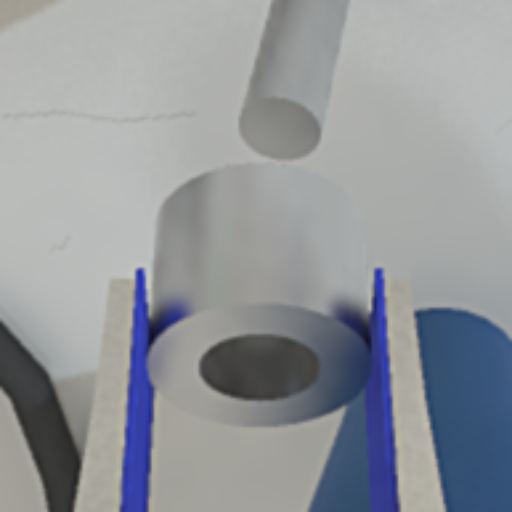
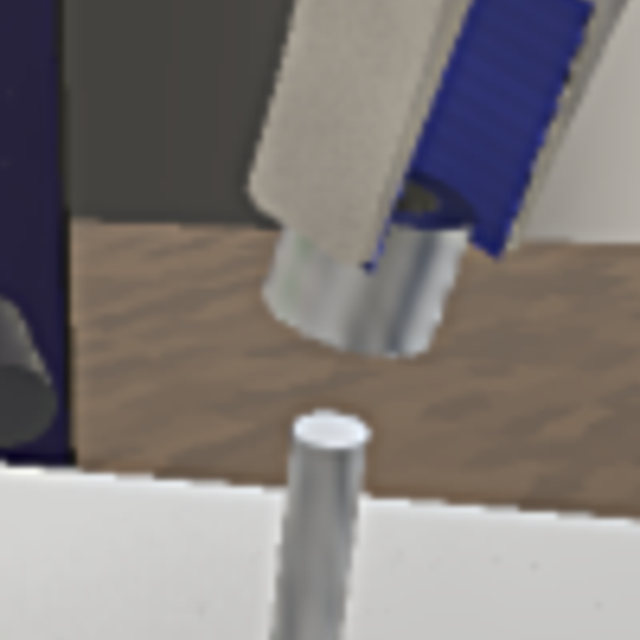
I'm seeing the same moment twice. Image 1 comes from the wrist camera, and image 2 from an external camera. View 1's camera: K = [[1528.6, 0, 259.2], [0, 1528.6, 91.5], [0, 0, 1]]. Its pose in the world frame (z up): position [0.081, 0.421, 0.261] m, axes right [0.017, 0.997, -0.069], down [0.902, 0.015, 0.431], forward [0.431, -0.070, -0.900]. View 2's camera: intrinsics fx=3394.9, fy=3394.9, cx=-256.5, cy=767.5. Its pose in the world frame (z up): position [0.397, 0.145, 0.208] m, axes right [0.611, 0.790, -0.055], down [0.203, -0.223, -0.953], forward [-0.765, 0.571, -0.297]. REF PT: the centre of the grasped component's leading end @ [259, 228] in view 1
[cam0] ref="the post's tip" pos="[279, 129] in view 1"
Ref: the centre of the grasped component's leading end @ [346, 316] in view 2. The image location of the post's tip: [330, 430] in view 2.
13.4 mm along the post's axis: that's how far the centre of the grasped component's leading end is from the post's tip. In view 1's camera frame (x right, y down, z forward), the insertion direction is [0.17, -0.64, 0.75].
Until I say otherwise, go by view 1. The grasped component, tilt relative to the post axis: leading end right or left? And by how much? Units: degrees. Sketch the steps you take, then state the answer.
Leading end at [259, 228]
10 mm back along its center line: [259, 322]
If it were straight, that would be at [239, 312]
The difference has a component of 22.2 px right
At about 11.86 px/mm, that's 22.2 / 11.86 = 1.9 mm
Its tail end leans asin(1.9 / 10) = 11° that way, so its leading end points left
Answer: Left, 11°

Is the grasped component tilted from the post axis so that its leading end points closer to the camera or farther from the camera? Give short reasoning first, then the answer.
If it were straight, the grasped component would be seen about 46° from end-on
It's seen about 52° from end-on
Its tail end leans 52 - 46 = 6° farther from the camera, so its leading end points closer to the camera
Answer: Closer
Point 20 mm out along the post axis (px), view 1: [242, 282]
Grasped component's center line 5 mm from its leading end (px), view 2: [361, 274]
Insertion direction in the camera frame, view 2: [-0.01, 0.84, 0.54]
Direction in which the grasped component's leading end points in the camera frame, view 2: [-0.22, 0.82, 0.52]
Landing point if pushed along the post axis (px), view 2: [332, 429]
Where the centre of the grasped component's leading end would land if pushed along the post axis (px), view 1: [283, 129]

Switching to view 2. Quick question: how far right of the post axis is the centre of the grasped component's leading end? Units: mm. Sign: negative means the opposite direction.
0.3
